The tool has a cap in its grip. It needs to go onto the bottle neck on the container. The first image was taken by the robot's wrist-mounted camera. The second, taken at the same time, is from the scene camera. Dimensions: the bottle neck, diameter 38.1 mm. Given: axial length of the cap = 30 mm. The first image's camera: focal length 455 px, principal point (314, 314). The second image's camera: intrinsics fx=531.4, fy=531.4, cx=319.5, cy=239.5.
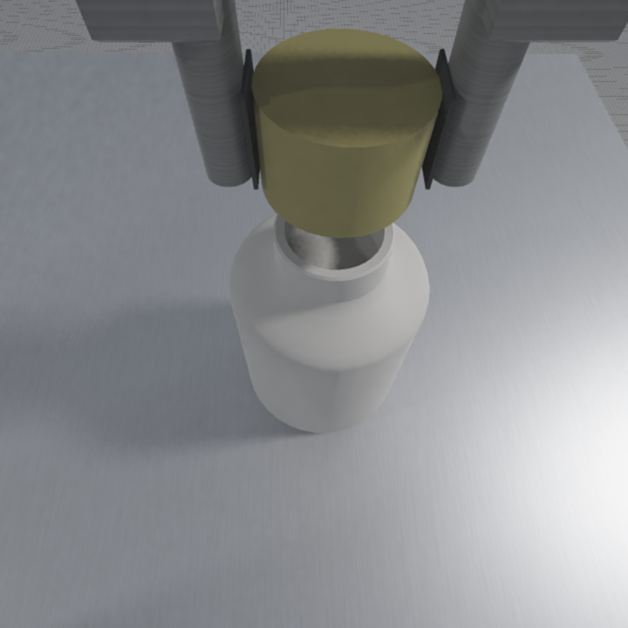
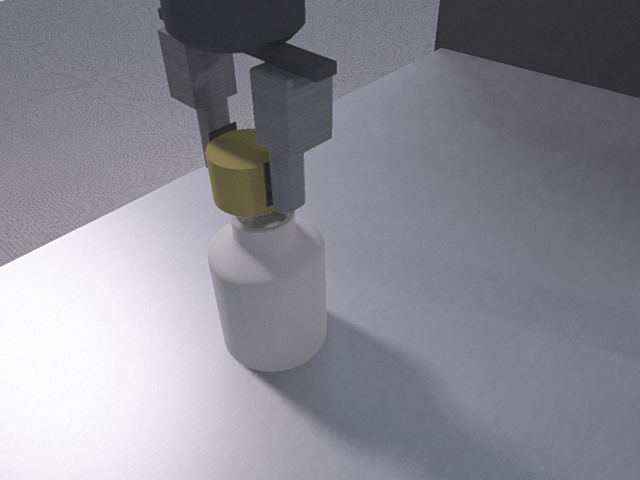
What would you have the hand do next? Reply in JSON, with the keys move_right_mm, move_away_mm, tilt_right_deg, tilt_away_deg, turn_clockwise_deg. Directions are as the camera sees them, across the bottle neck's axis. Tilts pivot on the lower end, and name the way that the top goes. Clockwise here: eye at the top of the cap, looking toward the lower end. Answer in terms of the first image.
{"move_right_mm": 0.4, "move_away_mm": -5.5, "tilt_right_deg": 0, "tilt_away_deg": 0, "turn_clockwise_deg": 0}
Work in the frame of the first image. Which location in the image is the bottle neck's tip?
(334, 228)
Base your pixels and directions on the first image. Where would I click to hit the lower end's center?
(337, 178)
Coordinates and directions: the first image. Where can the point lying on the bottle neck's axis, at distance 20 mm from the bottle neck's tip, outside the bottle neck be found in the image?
(339, 180)
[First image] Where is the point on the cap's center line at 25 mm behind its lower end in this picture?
(345, 100)
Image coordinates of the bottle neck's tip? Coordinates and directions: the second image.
(262, 212)
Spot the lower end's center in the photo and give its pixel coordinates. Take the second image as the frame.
(252, 194)
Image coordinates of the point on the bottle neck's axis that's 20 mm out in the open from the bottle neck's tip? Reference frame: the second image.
(259, 183)
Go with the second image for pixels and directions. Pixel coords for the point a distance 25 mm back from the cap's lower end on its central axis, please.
(247, 155)
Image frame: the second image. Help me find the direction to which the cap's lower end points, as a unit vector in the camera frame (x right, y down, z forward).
[0.02, 0.78, 0.63]
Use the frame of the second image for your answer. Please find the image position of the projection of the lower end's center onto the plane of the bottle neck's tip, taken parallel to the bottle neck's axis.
(255, 216)
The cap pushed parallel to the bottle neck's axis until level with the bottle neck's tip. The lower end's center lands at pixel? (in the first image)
(334, 215)
